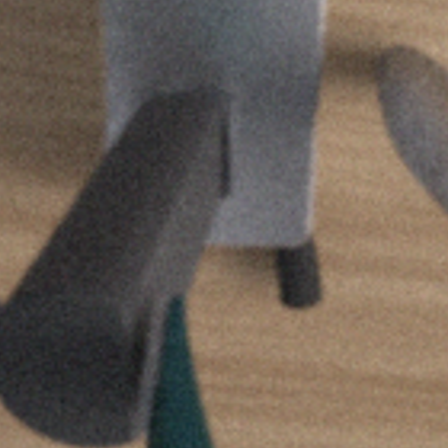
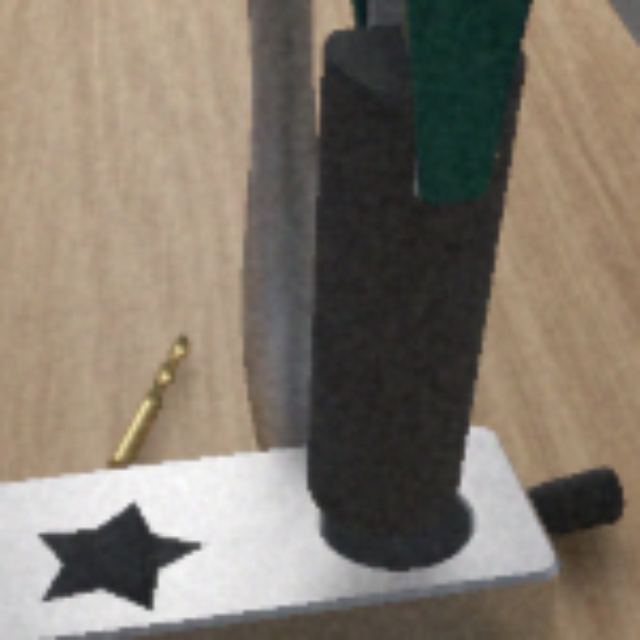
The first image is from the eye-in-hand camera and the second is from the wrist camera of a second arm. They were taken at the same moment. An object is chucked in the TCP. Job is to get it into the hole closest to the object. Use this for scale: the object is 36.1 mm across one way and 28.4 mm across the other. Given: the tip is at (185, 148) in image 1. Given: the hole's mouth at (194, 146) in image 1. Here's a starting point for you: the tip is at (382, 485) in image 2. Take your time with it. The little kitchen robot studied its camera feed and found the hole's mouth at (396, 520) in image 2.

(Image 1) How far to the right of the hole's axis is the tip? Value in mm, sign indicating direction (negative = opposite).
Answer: -3
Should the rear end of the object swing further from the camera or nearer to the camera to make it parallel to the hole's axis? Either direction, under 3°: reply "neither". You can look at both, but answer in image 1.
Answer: neither
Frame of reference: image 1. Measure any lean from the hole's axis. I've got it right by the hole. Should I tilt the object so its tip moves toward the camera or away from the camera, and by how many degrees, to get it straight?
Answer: Tip away from the camera, 2°
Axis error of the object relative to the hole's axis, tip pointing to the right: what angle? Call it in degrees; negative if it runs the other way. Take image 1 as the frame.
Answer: 8
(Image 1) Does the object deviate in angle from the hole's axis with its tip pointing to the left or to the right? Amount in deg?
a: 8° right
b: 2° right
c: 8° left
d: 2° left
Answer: a
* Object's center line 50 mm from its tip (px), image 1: (146, 231)
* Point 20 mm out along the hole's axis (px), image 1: (192, 172)
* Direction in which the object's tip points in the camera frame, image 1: [0.11, -0.40, 0.91]
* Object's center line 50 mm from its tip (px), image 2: (399, 308)
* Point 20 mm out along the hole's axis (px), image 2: (398, 451)
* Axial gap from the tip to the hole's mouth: 13 mm
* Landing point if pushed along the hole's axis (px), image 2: (381, 528)
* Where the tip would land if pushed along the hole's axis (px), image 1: (187, 133)
